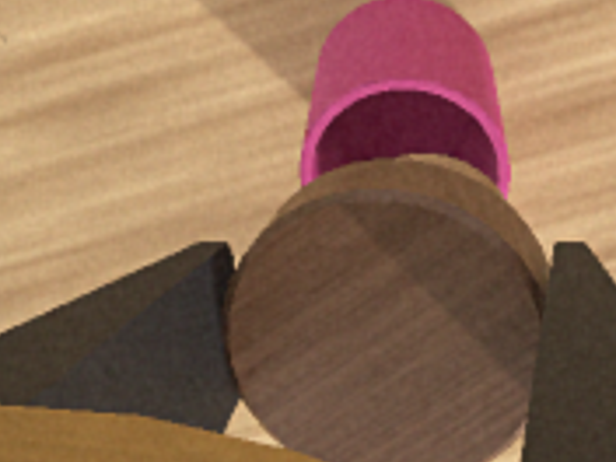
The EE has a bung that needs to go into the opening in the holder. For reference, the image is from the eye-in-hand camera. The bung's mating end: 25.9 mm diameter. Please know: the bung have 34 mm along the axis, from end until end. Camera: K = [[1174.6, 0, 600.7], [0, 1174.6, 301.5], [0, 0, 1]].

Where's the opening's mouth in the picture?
(406, 177)
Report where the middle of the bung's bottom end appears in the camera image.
(429, 239)
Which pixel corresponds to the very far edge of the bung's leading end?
(429, 320)
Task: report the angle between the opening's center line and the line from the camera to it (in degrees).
24.9
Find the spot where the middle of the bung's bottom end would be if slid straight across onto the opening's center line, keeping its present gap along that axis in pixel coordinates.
(406, 221)
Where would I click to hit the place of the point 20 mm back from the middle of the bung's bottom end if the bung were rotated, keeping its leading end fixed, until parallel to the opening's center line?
(432, 317)
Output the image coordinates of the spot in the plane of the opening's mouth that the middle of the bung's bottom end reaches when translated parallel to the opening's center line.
(427, 195)
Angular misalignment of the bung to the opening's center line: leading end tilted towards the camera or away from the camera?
Away
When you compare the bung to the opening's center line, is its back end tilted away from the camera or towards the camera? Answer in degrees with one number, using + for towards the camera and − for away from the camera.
7.4
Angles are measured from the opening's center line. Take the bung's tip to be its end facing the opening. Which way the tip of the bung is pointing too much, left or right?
It points too much to the right.
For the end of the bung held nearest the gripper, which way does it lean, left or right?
left
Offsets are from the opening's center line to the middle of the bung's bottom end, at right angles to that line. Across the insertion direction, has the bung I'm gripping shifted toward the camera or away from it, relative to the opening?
It has shifted away from the camera.
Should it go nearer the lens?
Yes
